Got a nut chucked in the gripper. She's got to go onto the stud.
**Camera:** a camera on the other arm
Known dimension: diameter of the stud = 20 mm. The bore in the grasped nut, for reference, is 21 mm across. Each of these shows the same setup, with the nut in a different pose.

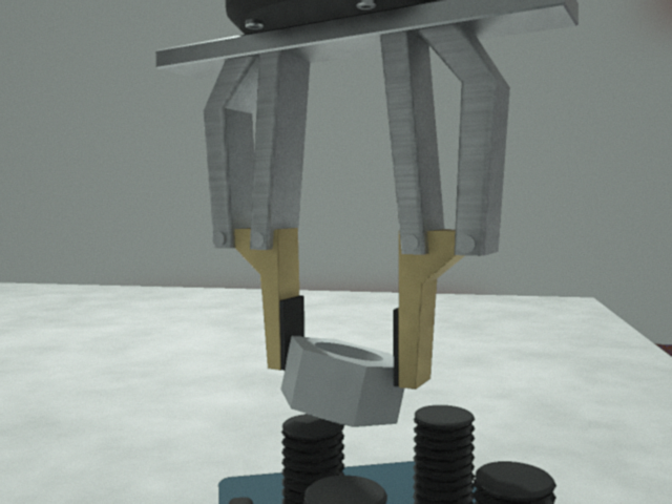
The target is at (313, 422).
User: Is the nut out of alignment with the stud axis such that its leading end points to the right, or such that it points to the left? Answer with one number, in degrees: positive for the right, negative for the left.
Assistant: -12

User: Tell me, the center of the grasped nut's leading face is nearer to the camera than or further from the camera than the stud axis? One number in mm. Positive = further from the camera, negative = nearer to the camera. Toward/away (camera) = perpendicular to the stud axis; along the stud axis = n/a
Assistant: -7.3

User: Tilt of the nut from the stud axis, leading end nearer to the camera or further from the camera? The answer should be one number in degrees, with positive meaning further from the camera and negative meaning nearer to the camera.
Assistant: -3
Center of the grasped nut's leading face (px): (337, 406)

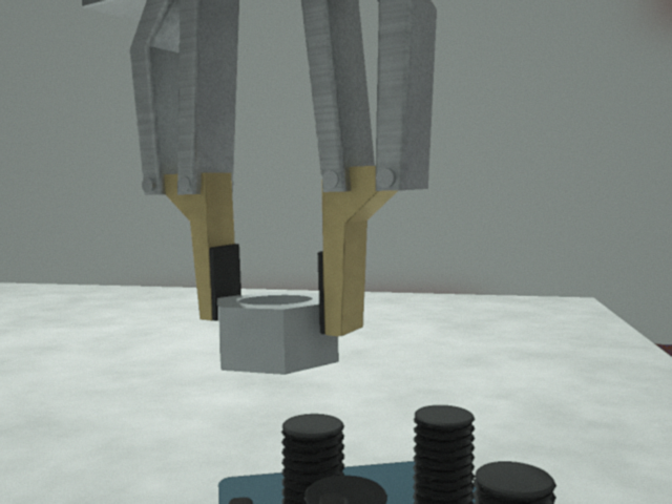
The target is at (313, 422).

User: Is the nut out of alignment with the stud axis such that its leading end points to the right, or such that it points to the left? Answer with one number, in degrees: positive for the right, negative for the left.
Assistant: +1

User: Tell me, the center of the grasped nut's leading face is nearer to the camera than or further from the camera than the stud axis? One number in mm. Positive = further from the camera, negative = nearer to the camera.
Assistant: -13.6

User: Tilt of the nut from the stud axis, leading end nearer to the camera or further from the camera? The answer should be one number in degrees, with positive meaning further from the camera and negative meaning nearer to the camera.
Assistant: -1
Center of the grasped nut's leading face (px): (277, 358)

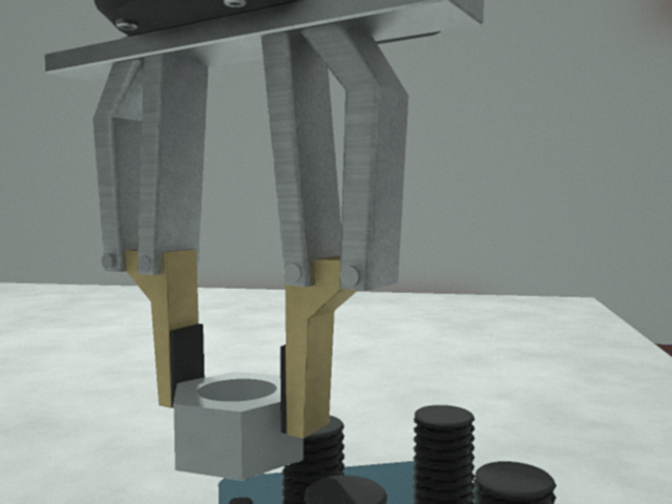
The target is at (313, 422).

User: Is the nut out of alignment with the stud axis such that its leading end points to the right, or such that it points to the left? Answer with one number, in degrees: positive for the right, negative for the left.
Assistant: 0

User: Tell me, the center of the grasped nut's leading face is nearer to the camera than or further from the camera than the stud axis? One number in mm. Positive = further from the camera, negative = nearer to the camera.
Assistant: -24.7

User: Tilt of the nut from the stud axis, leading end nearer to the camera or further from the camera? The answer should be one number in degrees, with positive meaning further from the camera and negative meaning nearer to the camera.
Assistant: 0
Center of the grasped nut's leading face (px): (238, 451)

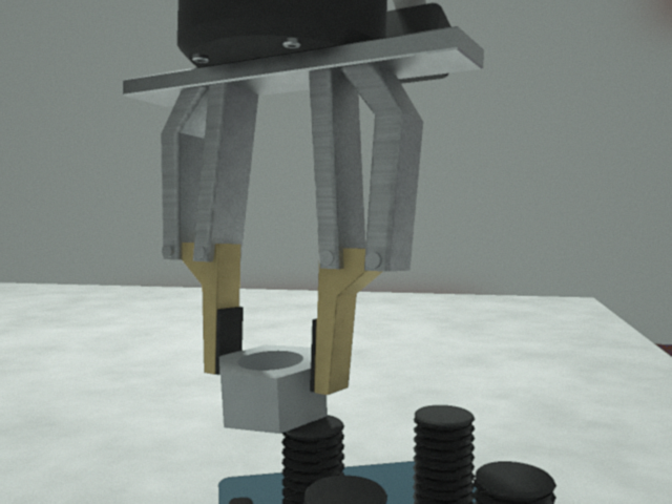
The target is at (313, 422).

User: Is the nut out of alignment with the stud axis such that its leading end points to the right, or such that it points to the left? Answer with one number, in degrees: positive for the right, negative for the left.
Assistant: +2

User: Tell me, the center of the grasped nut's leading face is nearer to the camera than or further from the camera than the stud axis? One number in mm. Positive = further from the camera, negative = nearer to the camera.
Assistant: +8.3

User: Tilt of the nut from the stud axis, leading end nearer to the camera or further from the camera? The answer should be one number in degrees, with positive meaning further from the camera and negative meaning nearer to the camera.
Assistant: +3
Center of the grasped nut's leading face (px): (273, 411)

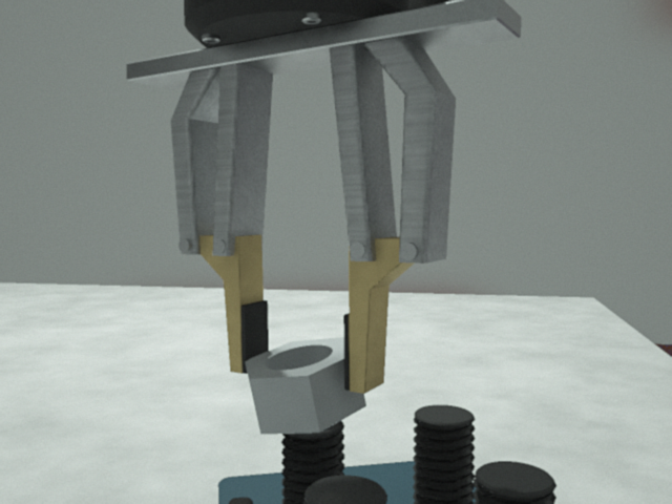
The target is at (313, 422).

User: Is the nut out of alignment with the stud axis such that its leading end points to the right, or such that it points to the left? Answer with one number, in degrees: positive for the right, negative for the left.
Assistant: +11

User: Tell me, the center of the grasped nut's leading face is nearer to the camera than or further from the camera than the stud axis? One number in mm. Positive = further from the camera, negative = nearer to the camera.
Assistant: -1.4

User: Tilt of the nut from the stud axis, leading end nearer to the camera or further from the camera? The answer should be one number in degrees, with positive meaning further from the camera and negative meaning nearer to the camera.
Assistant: +4
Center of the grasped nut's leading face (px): (309, 409)

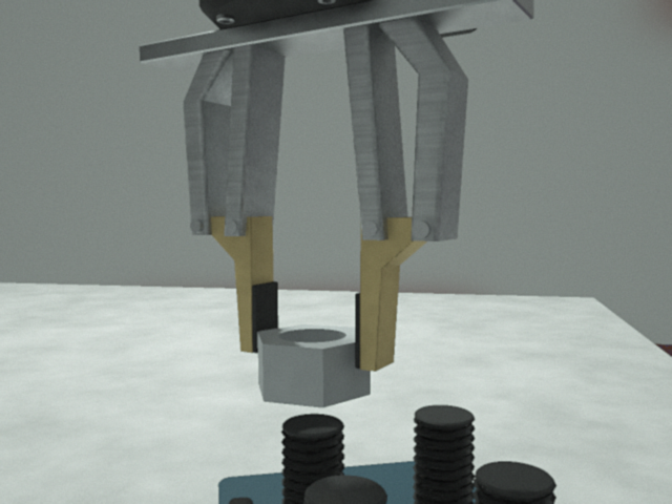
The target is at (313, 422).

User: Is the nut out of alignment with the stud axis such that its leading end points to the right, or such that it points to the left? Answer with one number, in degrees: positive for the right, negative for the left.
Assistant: 0

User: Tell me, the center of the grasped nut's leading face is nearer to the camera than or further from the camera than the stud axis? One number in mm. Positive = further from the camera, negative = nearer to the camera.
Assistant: 0.0

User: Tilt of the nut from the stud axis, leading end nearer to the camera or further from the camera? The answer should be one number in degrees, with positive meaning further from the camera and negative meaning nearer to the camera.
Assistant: 0
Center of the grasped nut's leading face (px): (312, 389)

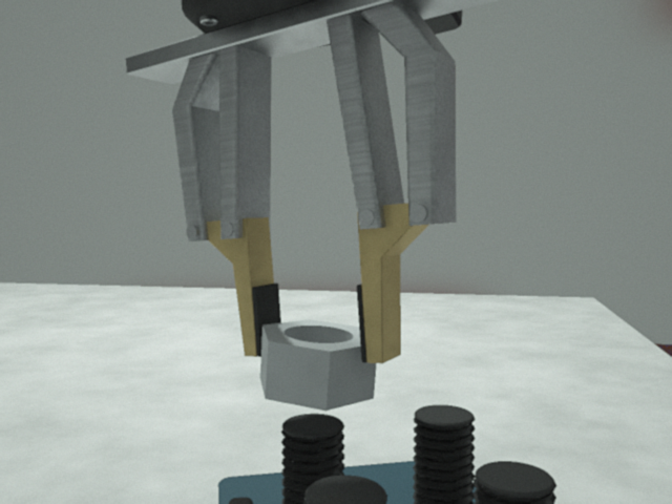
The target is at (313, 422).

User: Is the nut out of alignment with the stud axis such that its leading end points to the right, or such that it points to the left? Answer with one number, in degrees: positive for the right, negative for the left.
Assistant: -4

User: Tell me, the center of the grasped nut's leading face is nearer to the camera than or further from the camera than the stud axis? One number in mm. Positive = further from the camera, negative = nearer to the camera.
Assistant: -3.3

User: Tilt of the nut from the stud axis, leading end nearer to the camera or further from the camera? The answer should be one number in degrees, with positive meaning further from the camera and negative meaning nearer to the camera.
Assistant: +3
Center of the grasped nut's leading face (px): (315, 388)
